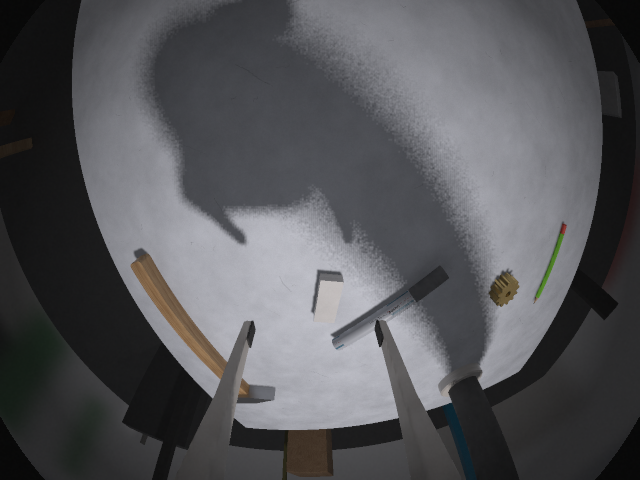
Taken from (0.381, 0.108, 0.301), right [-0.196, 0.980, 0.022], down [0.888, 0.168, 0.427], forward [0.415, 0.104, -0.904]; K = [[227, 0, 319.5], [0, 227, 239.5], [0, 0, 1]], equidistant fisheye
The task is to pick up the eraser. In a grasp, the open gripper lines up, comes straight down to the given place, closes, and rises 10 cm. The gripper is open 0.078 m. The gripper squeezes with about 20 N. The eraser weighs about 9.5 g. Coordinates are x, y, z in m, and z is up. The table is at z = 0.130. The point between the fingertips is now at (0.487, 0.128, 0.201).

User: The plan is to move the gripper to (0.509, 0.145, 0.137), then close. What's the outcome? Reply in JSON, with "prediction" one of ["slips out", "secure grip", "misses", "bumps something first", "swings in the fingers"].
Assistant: {"prediction": "secure grip"}
